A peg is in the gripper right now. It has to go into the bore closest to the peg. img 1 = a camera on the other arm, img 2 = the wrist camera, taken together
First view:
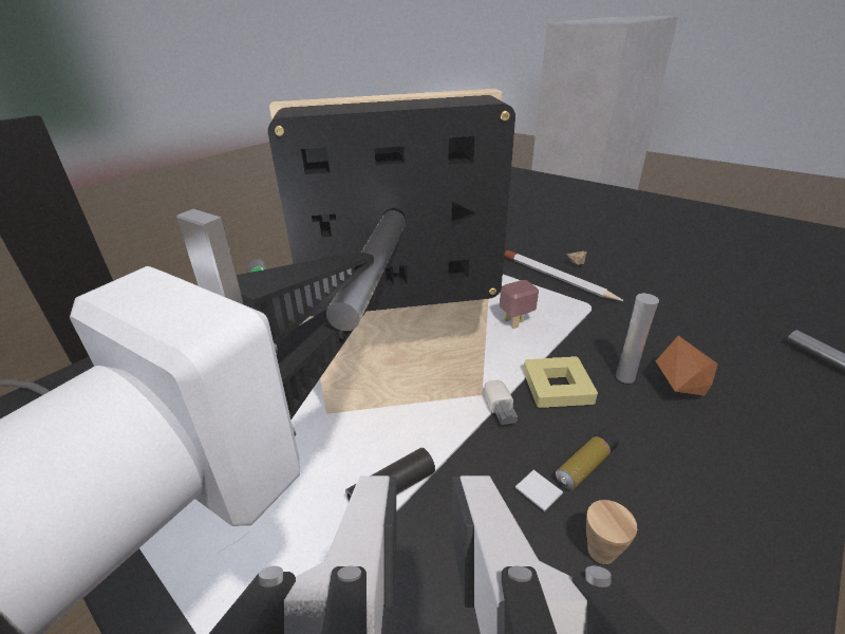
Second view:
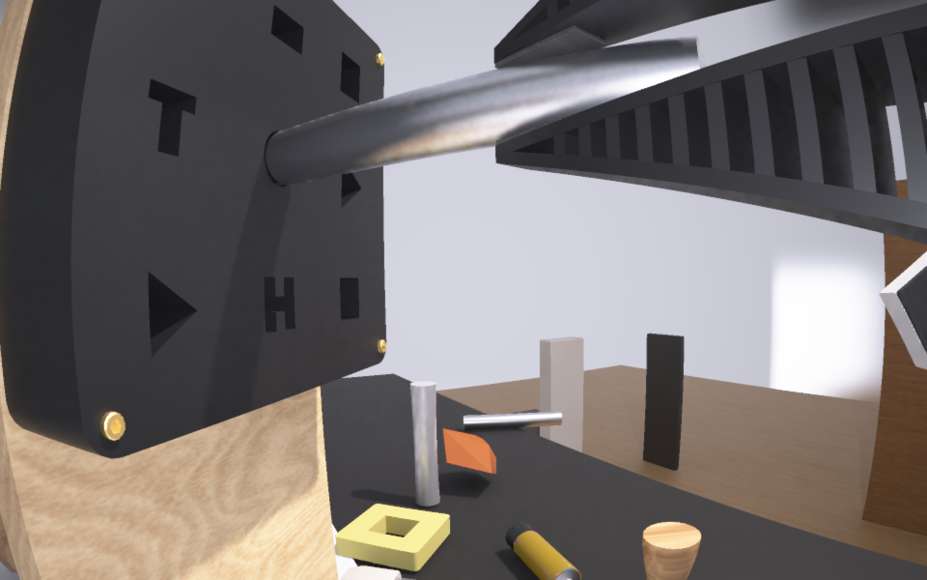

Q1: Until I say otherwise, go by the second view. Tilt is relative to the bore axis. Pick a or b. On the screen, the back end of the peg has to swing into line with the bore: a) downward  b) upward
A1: a
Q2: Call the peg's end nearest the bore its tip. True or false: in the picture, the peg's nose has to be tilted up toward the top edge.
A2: True
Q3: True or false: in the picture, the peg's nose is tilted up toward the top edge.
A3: False
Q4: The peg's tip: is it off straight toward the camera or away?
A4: Away, by 18°.
